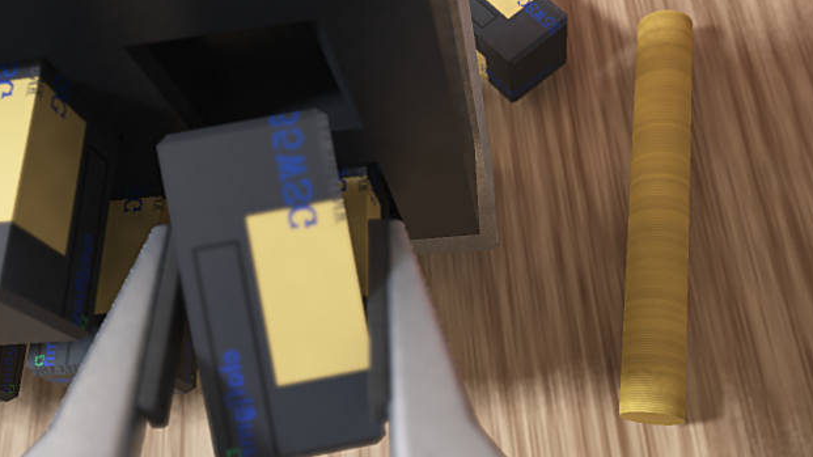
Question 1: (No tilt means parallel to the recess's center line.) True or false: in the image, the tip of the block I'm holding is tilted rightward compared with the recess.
False
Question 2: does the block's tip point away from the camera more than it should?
no
